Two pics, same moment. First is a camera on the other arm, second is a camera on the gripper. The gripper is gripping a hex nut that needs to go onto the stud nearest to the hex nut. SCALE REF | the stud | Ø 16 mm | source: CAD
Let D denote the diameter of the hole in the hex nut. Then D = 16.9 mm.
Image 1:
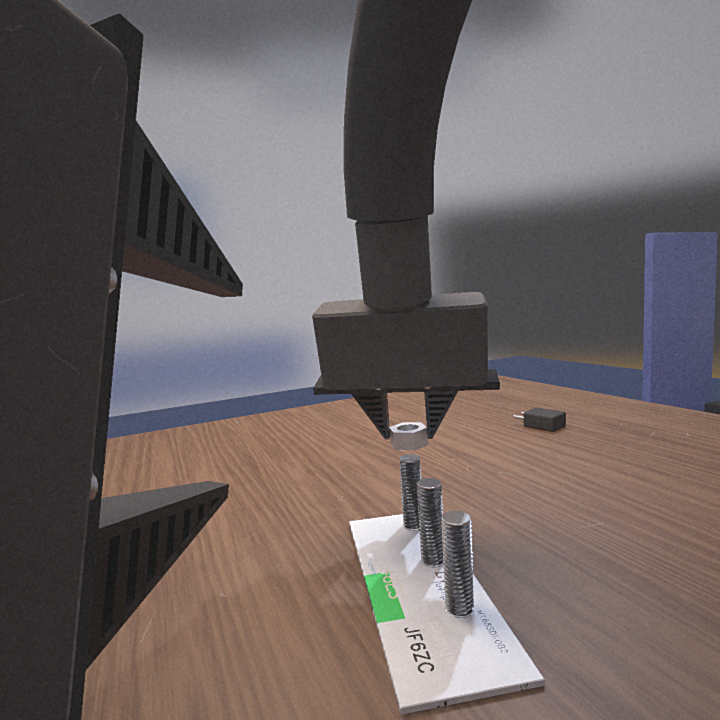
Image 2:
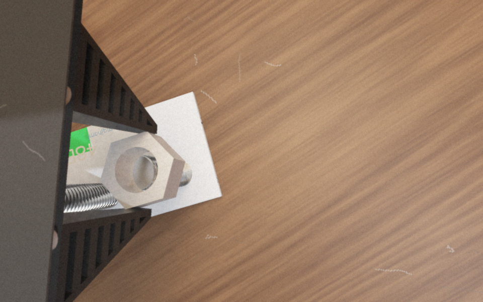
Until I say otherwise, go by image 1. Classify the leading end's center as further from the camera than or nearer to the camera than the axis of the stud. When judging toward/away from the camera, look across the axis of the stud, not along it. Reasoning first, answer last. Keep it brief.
Image 1: leading end at [409, 444], stud at [409, 457]
Image 2: leading end at [152, 171], stud at [138, 172]
Let g be the gap along the axis, d the offset away from image 1's camera, and s the offset to the right in image 1
s ≈ 0.3 mm
In image 1 it looks 9.5 mm out along the axis: 0.94 g + 0.34 d = 9.5
In image 2 it looks -5.4 mm out along the axis: 0.45 g - 0.89 d - 0.07 s = -5.4
Solving: g = 6.7 mm, d = 9.4 mm
Final answer: further
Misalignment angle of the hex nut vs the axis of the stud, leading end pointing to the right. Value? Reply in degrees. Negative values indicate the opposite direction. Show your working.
Leading end at [409, 444]
10 mm back along its center line: [408, 432]
If it were straight, that would be at [408, 432]
The difference has a component of 0.5 px to the left
At about 1.33 px/mm, that's 0.5 / 1.33 = 0.4 mm
Its rear end leans asin(0.4 / 10) = 2° that way, so its leading end points to the right
Final answer: +2
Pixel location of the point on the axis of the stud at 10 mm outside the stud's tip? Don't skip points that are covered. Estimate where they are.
[409, 444]
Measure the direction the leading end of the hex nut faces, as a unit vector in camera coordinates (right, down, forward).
[0.10, 0.99, 0.13]
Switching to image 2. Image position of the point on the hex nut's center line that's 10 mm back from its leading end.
[140, 170]
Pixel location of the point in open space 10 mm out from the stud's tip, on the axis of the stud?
[126, 172]
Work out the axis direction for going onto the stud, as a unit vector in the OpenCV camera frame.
[0.15, 0.08, 0.99]
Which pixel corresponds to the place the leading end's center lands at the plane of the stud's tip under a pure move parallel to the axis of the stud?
[158, 172]
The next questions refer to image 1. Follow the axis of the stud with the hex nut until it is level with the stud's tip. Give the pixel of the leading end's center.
[409, 453]
